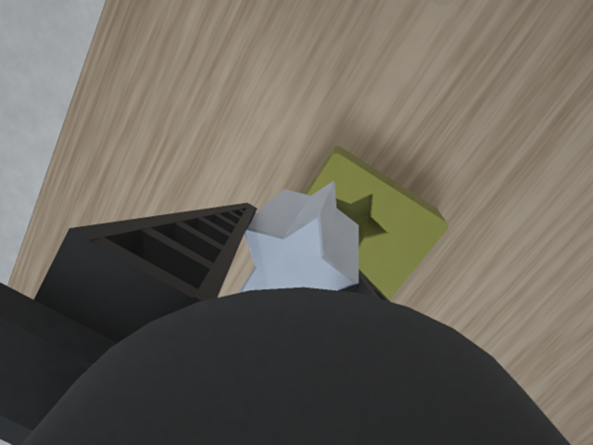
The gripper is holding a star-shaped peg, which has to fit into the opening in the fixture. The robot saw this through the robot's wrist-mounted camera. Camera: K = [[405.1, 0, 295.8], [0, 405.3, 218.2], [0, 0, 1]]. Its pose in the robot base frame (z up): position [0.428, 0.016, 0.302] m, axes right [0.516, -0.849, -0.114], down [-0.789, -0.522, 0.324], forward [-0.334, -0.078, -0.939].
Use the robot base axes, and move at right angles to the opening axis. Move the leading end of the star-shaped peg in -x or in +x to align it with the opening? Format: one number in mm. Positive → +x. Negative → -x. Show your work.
Move right ≈ 21.7 mm, along [0.49, -0.87, 0.00]
Move away from the camera ≈ 25.3 mm, along [-0.87, -0.49, 0.00]
x: 21.7 × 0.49 + 25.3 × -0.87 = -11.4 mm
=> -11.4
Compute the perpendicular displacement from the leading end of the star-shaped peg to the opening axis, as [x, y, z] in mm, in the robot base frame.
[-11.2, -31.3, 0.0]
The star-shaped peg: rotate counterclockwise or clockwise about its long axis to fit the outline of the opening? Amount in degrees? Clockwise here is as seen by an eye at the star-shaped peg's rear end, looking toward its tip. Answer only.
Clockwise, 7°
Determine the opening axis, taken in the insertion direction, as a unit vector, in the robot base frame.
[0.00, 0.00, -1.00]
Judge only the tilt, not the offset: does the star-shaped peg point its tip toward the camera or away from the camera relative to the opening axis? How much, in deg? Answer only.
Away, 6°
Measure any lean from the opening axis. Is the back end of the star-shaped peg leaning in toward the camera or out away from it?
toward
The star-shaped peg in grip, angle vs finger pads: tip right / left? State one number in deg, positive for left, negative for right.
-7
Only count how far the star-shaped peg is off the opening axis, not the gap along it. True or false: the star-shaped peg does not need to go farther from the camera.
False
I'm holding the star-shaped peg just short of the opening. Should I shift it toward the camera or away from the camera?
I should shift it away from the camera.
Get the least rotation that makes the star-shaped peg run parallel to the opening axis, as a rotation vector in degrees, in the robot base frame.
[5, -4, 0]
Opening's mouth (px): (351, 223)
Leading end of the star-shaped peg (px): (315, 218)
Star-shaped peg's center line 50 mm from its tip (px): (303, 245)
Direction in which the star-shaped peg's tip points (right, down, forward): [0.15, -0.22, 0.96]
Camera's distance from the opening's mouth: 28.6 cm
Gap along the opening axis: 67.5 mm
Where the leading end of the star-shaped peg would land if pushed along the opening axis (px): (322, 186)
